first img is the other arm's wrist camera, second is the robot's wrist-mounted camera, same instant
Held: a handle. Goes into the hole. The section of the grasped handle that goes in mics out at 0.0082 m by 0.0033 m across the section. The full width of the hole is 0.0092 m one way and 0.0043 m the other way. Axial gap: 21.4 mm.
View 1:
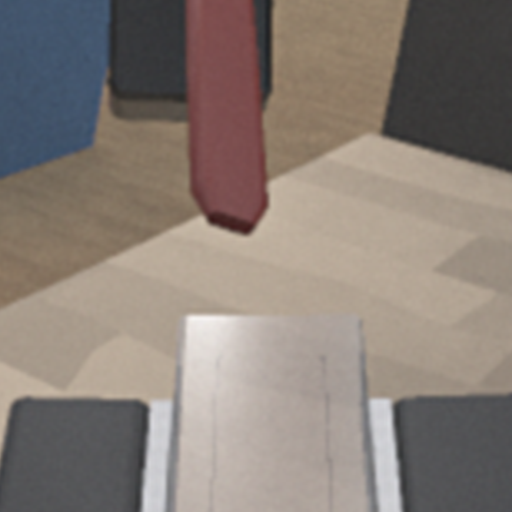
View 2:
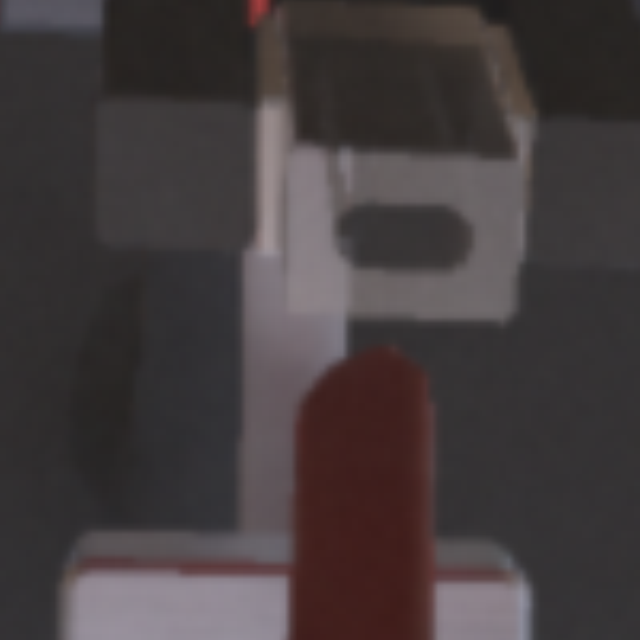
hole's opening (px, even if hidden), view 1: [270, 363]
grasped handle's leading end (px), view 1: [230, 223]
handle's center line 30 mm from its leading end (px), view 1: [222, 48]
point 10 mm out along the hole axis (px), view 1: [270, 297]
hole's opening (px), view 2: [404, 238]
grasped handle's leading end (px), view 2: [363, 368]
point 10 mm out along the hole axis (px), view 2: [413, 291]
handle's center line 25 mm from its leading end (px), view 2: [360, 598]
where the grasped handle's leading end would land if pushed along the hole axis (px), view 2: [347, 246]
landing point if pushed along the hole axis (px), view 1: [226, 357]
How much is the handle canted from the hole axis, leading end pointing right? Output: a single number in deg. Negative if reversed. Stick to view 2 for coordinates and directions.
4
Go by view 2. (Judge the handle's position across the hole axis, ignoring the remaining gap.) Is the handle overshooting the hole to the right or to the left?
left
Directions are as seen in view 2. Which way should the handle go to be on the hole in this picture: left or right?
right
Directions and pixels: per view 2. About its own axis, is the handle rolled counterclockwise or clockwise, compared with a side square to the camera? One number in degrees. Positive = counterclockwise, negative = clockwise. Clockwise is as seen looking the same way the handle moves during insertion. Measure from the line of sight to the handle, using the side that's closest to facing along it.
22
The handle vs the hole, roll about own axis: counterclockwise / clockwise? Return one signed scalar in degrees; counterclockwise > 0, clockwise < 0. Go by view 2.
25
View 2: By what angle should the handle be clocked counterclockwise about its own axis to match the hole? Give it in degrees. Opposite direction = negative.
-25
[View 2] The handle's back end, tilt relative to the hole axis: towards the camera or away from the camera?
away
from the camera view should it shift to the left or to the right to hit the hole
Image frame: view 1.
to the right
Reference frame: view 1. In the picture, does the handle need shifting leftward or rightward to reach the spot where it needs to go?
It needs shifting rightward.
